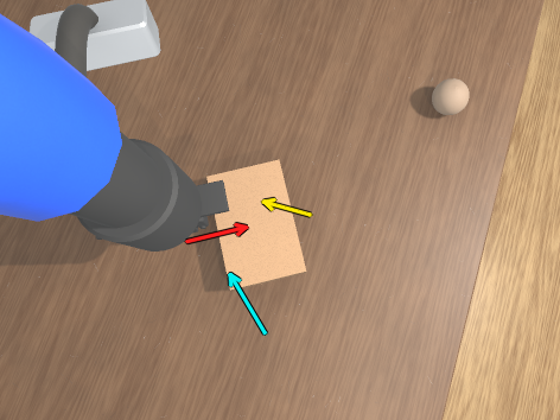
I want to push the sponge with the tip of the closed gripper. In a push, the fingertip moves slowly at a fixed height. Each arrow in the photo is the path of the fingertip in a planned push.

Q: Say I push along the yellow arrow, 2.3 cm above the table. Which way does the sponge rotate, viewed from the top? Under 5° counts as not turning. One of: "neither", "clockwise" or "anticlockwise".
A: anticlockwise
